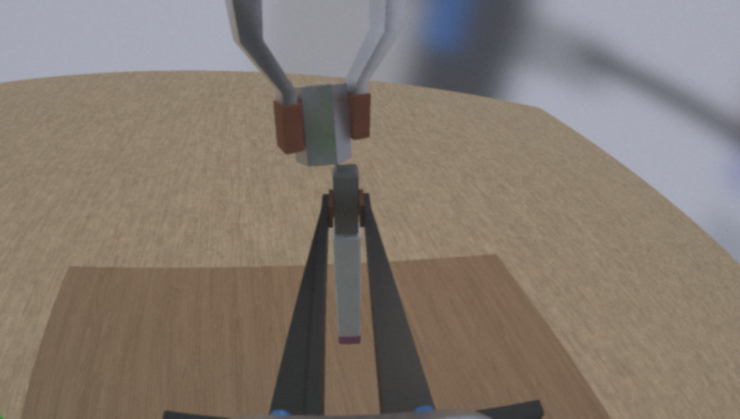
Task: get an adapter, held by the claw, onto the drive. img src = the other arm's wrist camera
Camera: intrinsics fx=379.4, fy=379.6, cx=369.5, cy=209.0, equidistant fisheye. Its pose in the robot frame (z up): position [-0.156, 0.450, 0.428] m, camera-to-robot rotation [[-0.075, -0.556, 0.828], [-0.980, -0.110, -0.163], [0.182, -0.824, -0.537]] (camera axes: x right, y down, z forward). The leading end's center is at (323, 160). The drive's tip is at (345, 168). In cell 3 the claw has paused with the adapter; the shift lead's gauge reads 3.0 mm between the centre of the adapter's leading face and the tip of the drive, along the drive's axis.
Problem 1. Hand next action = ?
Swing the adapter's back end 2.9° right and 12.0° towards the camera, pivoting on its leading end. Move the adapter 10.6 mm right and 3.8 mm towards the camera. Then guide it straight on.

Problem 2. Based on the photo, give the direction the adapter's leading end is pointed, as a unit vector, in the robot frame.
[-0.24, -0.21, -0.95]

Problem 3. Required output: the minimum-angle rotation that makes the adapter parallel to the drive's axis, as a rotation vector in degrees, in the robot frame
[3, -12, 2]

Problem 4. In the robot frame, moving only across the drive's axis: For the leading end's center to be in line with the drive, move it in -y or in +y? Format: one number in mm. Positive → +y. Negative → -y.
-10.5
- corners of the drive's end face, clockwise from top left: (335, 163), (355, 163), (356, 172), (334, 173)
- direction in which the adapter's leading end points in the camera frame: [0.05, 0.94, 0.35]
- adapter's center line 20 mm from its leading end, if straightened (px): (322, 121)
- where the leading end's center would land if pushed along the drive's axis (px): (324, 165)
